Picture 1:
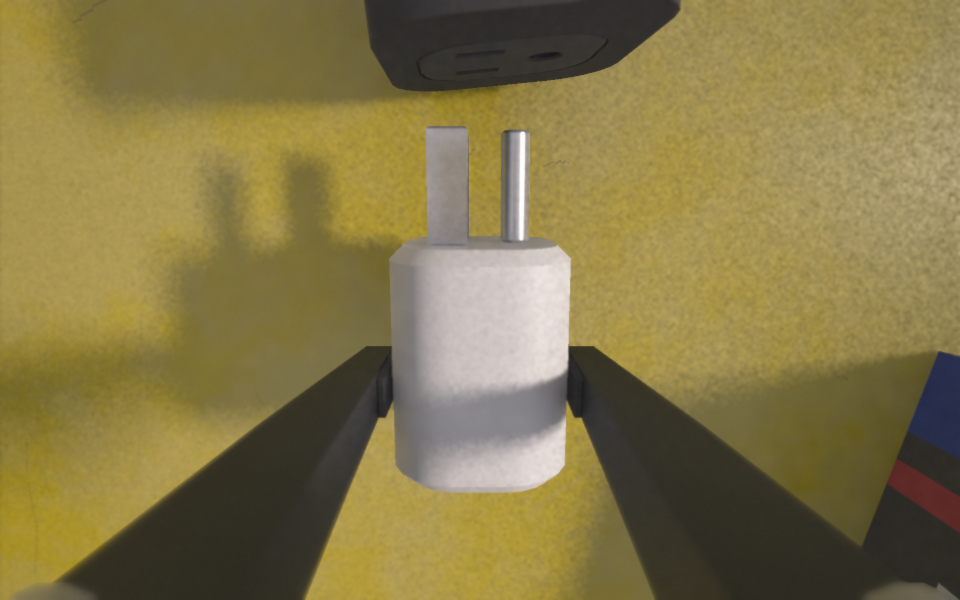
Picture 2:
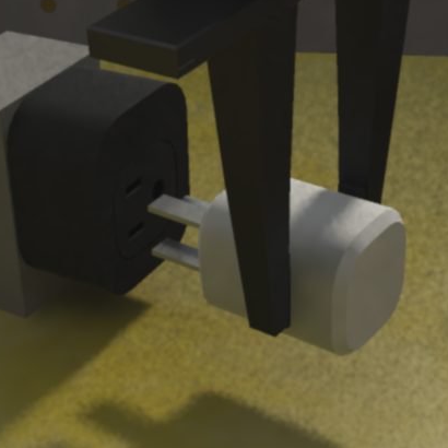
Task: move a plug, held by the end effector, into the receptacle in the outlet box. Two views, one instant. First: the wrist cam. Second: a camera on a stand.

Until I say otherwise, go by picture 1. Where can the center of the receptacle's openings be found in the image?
(509, 60)

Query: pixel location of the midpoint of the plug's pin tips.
(480, 130)

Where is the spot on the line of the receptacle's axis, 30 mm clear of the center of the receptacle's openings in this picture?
(525, 242)

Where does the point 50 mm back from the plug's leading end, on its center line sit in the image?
(480, 417)

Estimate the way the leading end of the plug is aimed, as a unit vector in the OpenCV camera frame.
[0.00, -0.98, -0.19]

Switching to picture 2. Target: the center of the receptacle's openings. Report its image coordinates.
(146, 200)

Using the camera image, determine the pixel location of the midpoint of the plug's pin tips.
(169, 214)

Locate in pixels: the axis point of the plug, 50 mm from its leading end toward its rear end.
(347, 276)

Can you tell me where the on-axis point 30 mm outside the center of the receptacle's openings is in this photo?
(250, 227)

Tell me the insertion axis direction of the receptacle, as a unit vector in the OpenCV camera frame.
[-0.79, -0.26, 0.55]

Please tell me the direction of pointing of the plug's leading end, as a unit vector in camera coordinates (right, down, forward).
[-0.73, -0.31, 0.61]

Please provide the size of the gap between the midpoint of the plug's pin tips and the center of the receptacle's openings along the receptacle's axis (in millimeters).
11 mm

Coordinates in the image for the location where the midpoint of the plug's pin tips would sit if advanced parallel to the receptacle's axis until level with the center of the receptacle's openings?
(133, 205)

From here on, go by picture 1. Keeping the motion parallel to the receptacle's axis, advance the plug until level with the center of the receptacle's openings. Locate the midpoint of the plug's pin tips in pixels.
(473, 62)

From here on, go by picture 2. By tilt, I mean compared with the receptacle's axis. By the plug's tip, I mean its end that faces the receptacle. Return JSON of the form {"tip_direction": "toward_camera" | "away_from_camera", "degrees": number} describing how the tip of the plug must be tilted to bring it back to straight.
{"tip_direction": "toward_camera", "degrees": 5}

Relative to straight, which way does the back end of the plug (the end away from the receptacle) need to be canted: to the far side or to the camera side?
Far side

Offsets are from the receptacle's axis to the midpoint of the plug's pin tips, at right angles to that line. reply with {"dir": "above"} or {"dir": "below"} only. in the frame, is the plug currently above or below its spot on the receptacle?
{"dir": "below"}

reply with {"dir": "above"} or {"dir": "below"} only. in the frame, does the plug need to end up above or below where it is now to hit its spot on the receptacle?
{"dir": "above"}

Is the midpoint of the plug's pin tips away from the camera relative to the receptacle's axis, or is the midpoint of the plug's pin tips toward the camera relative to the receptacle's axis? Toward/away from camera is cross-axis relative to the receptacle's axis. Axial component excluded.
Toward

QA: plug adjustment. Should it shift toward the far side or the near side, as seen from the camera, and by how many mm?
Far side, 6 mm
